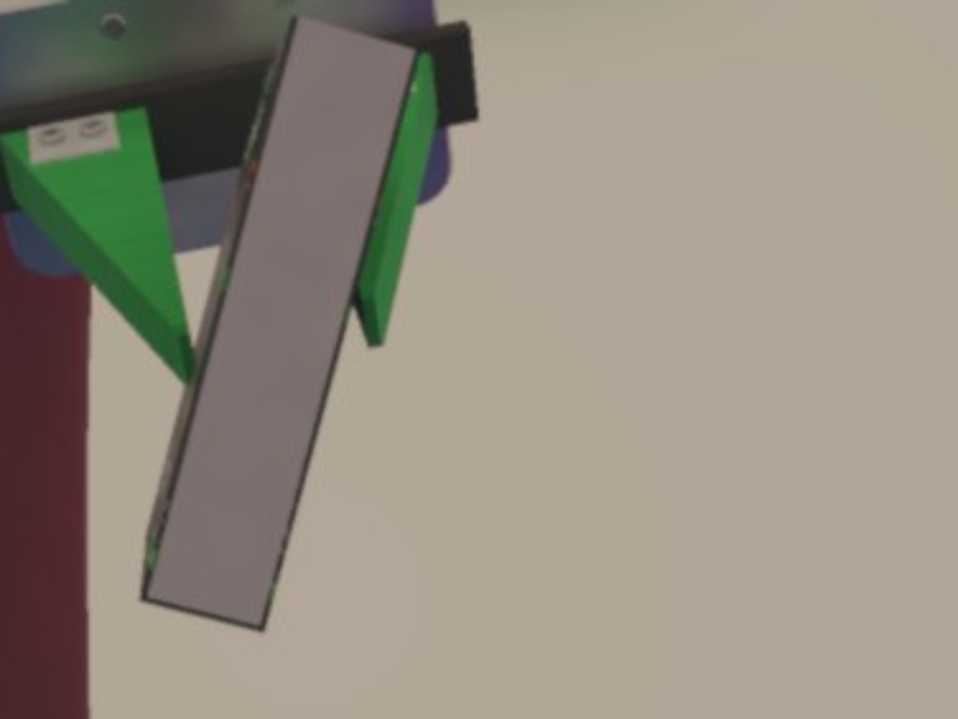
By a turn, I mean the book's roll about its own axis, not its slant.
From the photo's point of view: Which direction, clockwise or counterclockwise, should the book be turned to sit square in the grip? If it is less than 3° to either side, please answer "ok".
Counterclockwise
